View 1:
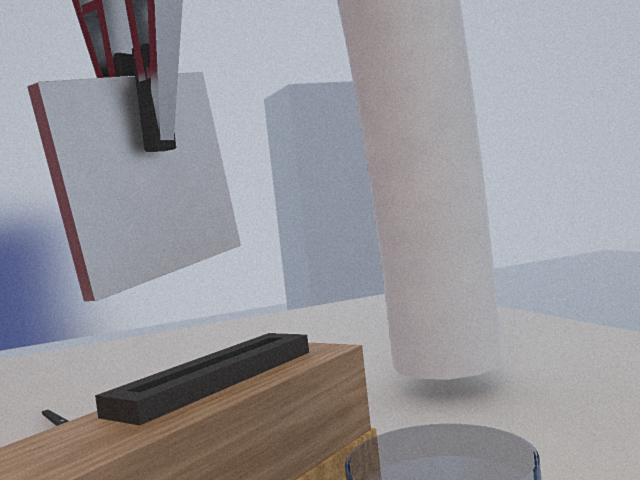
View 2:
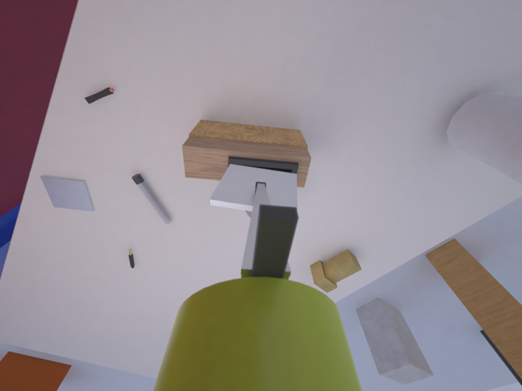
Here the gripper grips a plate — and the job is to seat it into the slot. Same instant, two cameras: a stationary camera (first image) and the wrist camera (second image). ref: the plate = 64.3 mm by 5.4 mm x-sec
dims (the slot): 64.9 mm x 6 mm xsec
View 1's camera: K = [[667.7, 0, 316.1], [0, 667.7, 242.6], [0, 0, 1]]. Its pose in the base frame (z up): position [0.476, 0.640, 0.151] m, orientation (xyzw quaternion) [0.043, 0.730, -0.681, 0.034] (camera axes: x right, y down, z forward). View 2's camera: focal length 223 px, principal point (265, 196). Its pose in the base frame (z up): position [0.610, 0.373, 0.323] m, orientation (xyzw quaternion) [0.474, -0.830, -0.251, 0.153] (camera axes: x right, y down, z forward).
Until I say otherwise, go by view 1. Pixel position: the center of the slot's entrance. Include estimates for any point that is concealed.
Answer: (213, 361)

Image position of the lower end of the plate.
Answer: (171, 270)

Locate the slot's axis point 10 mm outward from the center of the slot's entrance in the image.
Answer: (210, 330)

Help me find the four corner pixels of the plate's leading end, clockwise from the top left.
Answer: (83, 302), (230, 246), (241, 245), (95, 301)

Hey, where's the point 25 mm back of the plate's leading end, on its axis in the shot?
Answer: (153, 195)

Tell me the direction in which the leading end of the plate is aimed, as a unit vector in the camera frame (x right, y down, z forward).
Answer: [0.20, 0.97, 0.16]

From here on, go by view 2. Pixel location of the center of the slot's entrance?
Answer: (263, 169)

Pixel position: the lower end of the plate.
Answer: (263, 171)

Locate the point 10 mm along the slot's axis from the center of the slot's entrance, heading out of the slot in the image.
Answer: (263, 173)

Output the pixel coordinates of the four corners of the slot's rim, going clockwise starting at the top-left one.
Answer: (233, 164), (292, 169), (291, 174), (233, 169)

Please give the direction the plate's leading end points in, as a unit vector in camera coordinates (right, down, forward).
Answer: [0.11, -0.53, 0.84]

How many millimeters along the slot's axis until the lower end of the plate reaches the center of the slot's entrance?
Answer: 29.8 mm

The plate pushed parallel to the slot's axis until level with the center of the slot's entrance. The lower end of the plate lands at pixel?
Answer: (262, 158)

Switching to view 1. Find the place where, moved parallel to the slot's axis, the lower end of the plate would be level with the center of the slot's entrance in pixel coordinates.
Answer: (182, 360)

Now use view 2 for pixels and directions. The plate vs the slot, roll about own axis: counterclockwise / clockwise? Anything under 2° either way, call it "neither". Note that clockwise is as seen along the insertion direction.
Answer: neither

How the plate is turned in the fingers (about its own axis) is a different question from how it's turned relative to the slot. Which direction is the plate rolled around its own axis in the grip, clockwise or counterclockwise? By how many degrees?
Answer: 0°

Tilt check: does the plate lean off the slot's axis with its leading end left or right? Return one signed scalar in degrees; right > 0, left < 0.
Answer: 7

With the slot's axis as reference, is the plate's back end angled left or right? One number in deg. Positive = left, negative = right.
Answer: 7

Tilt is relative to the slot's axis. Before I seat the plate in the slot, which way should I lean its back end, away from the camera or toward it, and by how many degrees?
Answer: Away from the camera, by 2 degrees.

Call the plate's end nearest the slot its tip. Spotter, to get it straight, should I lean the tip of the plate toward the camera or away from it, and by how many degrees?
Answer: Toward the camera, 2°

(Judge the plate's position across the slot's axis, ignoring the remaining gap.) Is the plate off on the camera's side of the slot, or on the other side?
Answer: the camera's side

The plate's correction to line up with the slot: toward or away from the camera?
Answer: Away

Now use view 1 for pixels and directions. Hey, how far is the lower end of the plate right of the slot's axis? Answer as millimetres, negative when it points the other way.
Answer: -10.0

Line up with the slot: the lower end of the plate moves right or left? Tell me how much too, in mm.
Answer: 10.0 mm right
